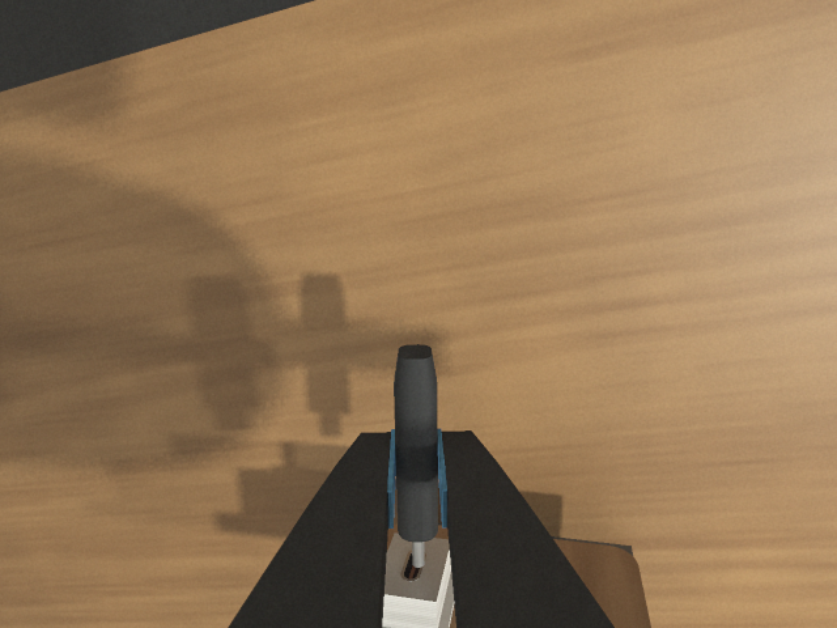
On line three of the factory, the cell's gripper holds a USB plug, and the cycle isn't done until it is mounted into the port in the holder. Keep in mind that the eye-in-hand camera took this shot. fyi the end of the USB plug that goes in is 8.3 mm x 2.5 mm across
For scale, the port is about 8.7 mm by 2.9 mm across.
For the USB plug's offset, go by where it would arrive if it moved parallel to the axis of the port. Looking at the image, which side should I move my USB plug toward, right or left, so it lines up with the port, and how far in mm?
Left, 1.0 mm
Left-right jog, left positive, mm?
1.0 mm
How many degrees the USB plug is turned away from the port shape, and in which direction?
13° counterclockwise
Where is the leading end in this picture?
[418, 554]
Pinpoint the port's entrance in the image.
[413, 564]
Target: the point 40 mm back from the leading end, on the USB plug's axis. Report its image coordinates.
[415, 379]
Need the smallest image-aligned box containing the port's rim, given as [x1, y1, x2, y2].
[403, 551, 423, 579]
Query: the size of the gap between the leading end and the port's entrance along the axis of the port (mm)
2.6 mm
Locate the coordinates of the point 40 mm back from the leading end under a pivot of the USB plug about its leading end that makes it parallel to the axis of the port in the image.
[415, 379]
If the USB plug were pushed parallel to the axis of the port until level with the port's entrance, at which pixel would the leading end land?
[418, 565]
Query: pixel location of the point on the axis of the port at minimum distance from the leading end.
[413, 554]
